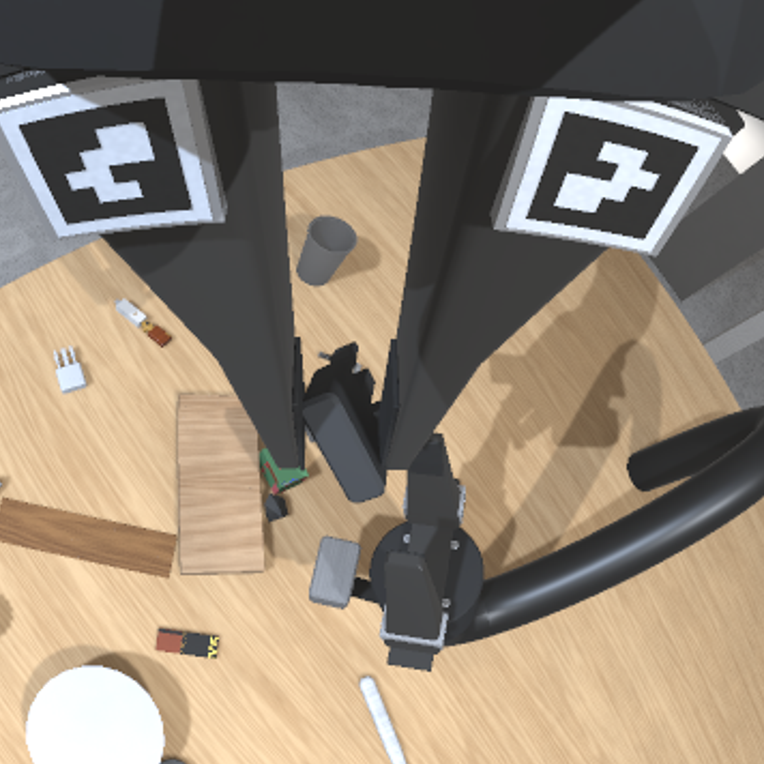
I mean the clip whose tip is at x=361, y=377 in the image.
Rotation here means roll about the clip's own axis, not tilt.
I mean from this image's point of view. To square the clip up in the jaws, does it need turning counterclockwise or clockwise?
clockwise

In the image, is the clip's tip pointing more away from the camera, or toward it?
away

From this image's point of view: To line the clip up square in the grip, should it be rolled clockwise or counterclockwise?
clockwise

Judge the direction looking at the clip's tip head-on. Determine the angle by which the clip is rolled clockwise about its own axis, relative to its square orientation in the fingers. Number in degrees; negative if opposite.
27
